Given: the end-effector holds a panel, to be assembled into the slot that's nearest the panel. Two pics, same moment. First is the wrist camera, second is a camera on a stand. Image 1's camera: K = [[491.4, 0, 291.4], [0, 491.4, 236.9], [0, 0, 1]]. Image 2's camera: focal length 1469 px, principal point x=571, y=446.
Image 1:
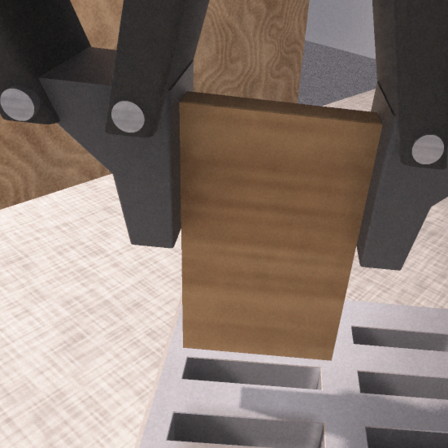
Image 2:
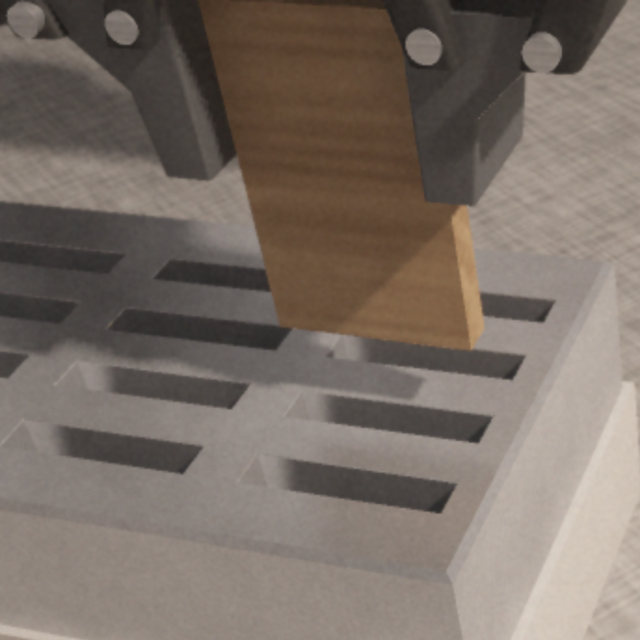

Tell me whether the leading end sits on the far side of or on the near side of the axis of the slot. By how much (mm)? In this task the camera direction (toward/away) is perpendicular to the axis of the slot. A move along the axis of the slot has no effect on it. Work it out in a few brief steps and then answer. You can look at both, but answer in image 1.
Image 1: leading end at x=258, y=345, slot at x=253, y=372
Image 2: leading end at x=381, y=328, slot at x=387, y=415
Let g be the gap along the axis, d the offset away from image 1's camera, and s the offset to the right in image 1
s ≈ 0.5 mm
In image 1 it looks 6.0 mm out along the axis: 0.67 g + 0.75 d = 6.0
In image 2 it looks 13.5 mm out along the axis: 0.79 g - 0.53 d + 0.3 s = 13.5
Solving: g = 13.9 mm, d = -4.4 mm
Answer: near side, 4.4 mm
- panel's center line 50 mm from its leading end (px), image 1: x=280, y=130
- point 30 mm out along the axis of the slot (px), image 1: x=263, y=275
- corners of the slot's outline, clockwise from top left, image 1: x=187, y=356, x=320, y=367, x=321, y=389, x=182, y=378
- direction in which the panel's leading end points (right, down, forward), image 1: [-0.11, 0.84, 0.54]
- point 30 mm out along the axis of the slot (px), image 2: x=355, y=255
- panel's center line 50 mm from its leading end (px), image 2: x=321, y=23
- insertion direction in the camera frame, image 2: [0.08, 0.77, 0.64]
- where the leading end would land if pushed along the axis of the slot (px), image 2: x=395, y=398
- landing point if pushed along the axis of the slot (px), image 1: x=254, y=387
